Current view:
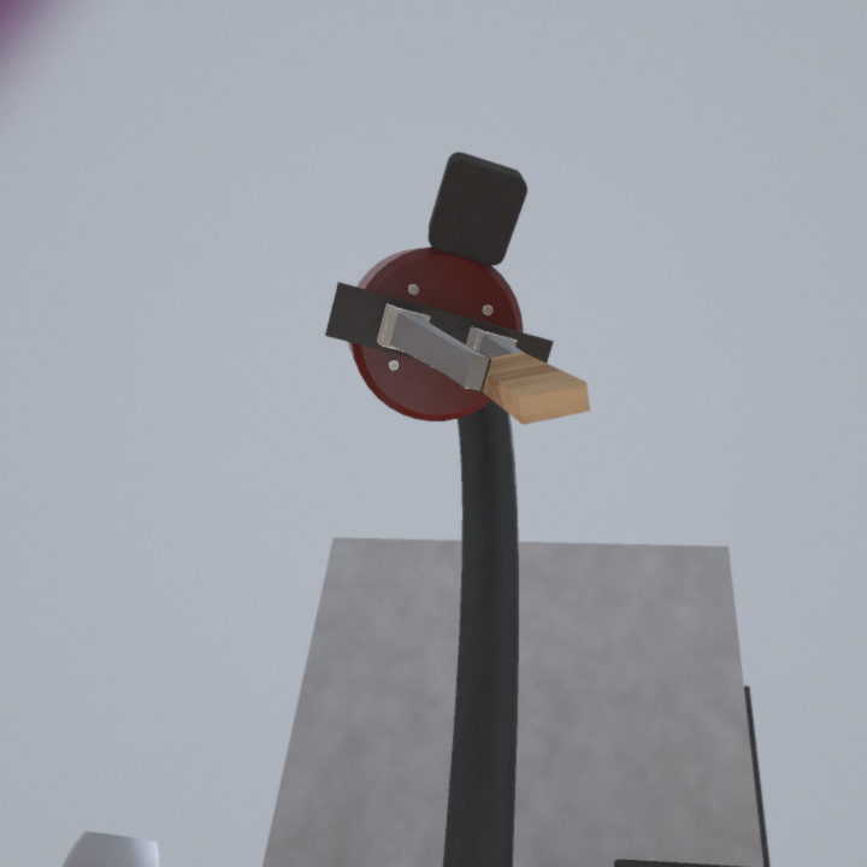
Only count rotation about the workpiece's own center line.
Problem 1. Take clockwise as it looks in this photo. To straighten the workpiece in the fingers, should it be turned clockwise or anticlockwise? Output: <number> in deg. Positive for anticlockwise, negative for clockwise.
-25.3
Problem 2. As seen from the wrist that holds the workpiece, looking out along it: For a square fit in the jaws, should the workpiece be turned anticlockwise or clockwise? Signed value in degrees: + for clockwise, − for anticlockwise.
-25.3
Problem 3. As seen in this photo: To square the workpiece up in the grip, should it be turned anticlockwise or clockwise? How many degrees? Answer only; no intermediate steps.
25.3° clockwise
